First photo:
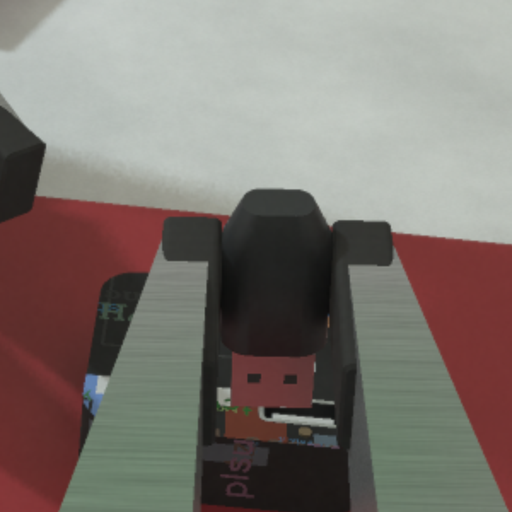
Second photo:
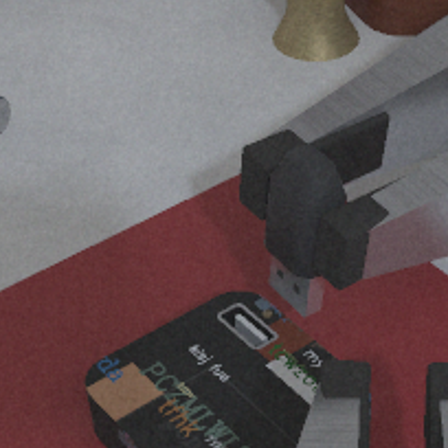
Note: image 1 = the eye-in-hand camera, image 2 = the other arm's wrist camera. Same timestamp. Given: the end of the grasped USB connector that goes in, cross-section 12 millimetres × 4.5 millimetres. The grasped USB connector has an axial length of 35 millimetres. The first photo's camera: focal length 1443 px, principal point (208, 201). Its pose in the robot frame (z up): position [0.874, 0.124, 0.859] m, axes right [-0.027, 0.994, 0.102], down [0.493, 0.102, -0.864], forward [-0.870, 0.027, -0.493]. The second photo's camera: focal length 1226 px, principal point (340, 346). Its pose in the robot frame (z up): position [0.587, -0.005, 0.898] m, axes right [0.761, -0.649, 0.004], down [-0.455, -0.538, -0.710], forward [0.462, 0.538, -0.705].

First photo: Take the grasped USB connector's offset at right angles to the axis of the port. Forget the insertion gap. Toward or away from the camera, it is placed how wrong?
Too much toward the camera
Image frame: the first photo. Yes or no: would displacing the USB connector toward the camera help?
No
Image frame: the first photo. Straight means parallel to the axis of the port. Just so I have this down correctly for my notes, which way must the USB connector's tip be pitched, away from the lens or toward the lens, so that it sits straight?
Toward
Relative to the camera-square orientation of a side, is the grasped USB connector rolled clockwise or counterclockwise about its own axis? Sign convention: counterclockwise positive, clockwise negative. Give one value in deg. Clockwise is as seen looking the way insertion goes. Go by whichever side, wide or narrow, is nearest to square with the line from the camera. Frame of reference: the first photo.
2
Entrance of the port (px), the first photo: (303, 411)
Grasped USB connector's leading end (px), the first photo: (271, 398)
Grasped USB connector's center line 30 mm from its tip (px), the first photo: (277, 232)
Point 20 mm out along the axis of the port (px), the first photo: (321, 305)
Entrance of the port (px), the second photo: (247, 326)
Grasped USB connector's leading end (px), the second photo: (294, 297)
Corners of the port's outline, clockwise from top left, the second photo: (219, 315), (238, 305), (275, 336), (256, 347)
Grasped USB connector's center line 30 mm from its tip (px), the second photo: (308, 182)
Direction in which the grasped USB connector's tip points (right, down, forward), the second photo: [-0.12, 0.68, 0.72]
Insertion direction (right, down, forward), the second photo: [0.00, 0.71, 0.70]
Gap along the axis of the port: 8.0 mm
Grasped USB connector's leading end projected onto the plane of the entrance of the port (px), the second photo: (295, 325)
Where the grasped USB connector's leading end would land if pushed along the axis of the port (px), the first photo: (264, 440)
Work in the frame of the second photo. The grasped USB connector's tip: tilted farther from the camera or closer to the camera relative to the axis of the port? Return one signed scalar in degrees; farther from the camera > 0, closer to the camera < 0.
2
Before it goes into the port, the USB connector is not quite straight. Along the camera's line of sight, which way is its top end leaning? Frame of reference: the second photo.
Toward the camera
